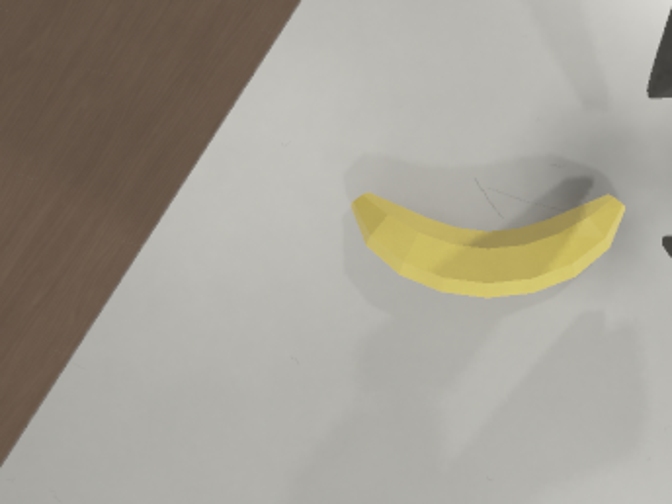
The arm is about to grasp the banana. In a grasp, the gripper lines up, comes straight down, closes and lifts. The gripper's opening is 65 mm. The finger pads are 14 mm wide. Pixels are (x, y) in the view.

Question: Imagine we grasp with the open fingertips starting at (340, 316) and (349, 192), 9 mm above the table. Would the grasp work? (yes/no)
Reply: no
